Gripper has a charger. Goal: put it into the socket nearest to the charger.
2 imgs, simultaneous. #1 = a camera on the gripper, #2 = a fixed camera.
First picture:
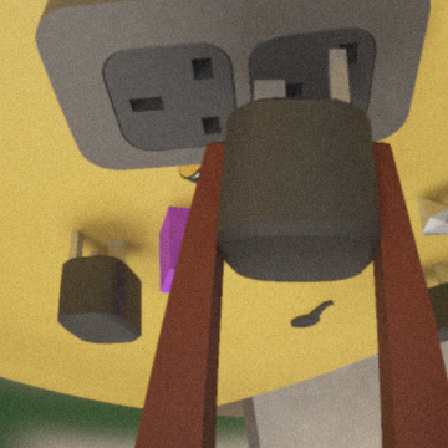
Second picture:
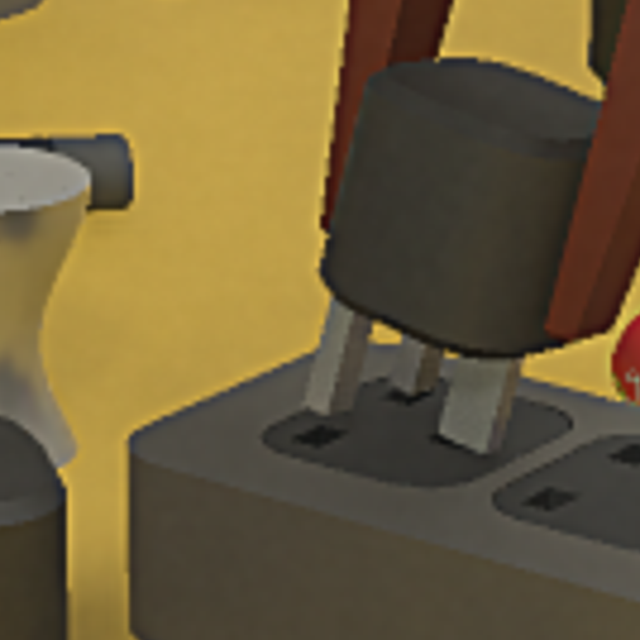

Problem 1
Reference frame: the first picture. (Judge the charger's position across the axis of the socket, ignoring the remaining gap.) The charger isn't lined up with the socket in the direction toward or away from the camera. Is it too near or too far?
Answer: Too near
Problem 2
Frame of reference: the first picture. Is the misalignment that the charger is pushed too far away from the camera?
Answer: No
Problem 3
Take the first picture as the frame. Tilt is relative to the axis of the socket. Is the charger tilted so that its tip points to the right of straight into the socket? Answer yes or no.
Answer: yes
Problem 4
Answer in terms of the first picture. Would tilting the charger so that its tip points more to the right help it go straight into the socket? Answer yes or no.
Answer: no
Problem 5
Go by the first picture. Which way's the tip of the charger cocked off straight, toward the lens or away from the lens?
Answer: Toward
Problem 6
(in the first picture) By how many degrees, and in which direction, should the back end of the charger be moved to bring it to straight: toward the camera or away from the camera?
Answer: 7°, toward the camera
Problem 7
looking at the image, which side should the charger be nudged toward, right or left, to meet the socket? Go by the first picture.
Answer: right
